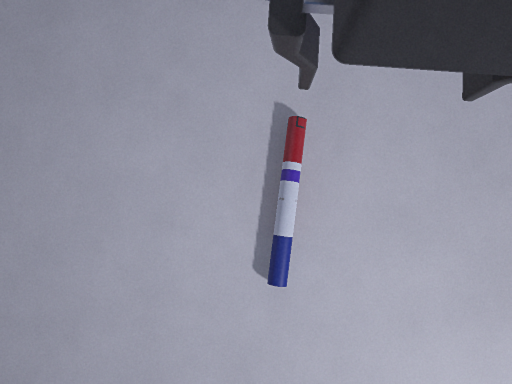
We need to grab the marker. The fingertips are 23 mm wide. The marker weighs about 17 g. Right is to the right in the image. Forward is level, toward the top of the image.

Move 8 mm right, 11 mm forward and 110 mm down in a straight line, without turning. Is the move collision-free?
No
